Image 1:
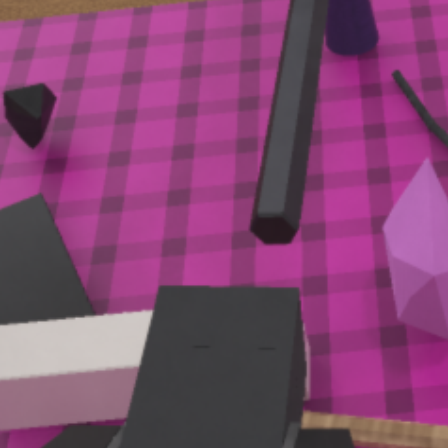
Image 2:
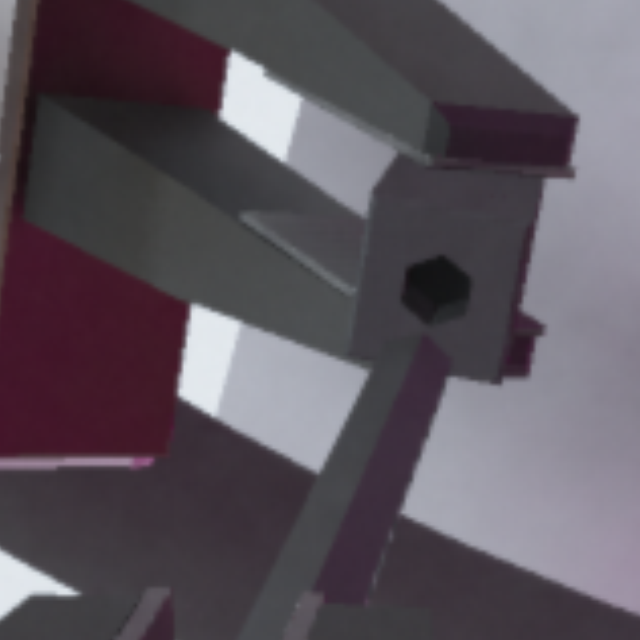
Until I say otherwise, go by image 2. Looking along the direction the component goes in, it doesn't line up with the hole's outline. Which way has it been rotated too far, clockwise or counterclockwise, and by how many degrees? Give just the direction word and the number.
clockwise 5

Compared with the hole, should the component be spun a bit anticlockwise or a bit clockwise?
anticlockwise

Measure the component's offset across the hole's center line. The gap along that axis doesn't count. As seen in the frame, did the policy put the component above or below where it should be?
Below

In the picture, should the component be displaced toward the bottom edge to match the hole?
No
